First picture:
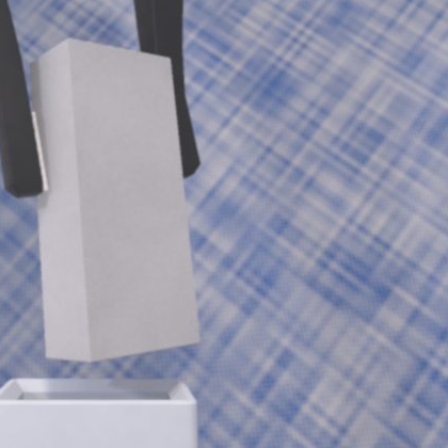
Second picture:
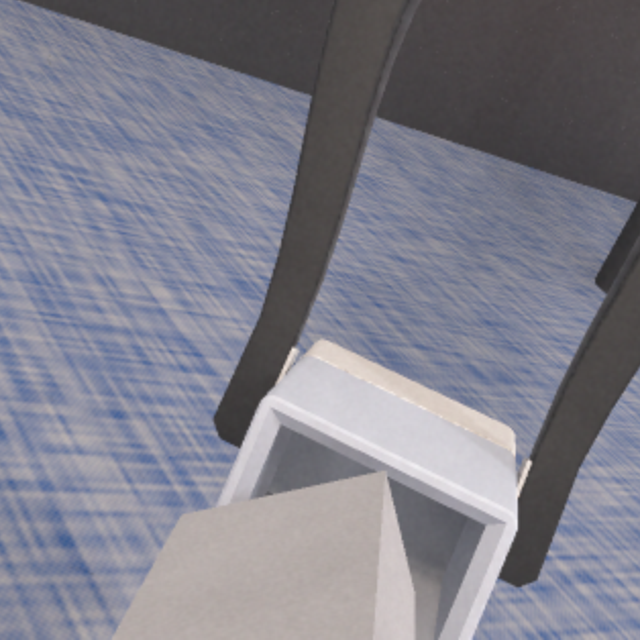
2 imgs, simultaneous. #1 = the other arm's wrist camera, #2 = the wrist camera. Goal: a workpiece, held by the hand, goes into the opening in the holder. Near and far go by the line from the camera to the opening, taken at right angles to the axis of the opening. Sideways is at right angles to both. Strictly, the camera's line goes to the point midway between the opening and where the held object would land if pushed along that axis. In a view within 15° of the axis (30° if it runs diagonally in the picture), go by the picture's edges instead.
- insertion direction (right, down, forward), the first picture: [0.00, 0.98, -0.21]
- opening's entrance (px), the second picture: (352, 543)
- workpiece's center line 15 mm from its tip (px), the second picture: (283, 604)
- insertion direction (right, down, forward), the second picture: [0.17, 0.09, 0.98]
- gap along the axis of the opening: 6.6 mm

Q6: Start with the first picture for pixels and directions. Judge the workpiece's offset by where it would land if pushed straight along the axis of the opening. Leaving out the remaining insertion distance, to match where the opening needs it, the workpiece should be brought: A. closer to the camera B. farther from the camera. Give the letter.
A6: A

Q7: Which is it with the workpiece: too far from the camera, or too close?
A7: Too far from the camera, 1.7 mm.
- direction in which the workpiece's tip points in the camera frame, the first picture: [0.08, 0.98, -0.21]
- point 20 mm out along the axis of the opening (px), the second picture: (329, 604)

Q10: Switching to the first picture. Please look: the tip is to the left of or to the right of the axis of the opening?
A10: right

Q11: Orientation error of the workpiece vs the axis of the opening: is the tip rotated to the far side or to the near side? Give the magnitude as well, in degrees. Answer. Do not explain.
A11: 0°
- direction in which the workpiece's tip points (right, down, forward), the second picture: [0.09, 0.06, 0.99]
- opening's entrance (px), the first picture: (93, 388)

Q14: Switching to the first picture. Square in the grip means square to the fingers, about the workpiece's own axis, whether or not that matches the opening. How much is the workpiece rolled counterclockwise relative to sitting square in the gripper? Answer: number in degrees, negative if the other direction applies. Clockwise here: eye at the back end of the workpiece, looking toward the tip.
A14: 13
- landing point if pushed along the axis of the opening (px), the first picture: (124, 387)
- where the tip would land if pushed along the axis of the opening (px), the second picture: (306, 535)
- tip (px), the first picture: (124, 351)

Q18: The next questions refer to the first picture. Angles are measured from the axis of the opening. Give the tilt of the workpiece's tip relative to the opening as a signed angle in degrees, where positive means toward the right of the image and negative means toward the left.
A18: +5°

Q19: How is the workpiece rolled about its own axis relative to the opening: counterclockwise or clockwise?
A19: counterclockwise

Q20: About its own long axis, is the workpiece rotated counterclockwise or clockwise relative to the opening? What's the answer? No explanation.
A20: counterclockwise
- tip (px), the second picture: (297, 553)

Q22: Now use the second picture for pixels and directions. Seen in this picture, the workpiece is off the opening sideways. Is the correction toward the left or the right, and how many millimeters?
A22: Toward the right, 5.8 mm
